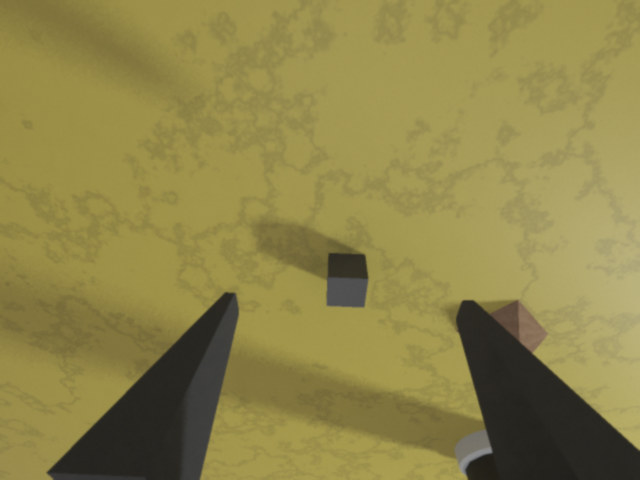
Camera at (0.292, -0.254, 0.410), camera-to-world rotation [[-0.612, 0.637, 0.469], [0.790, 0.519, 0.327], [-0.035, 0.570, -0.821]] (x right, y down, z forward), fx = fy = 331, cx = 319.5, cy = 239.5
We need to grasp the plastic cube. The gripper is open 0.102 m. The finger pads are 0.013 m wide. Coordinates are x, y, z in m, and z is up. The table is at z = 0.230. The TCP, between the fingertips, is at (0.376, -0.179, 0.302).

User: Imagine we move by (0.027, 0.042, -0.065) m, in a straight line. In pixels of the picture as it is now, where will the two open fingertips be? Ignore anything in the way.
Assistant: (292, 283) and (437, 288)

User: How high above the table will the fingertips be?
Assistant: 0.006 m

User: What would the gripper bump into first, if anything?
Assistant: Nothing

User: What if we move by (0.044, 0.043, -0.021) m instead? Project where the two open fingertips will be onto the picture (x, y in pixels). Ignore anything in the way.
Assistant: (271, 348) and (436, 354)

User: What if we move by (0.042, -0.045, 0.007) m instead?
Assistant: (106, 317) and (325, 324)

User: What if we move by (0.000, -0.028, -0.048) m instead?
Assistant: (214, 216) and (398, 221)

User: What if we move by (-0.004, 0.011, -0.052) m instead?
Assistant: (277, 244) and (449, 249)

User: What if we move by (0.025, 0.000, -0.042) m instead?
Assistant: (233, 274) and (403, 280)

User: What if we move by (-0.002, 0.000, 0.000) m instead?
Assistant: (239, 299) and (461, 307)

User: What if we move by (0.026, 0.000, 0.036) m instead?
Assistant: (185, 400) and (434, 410)
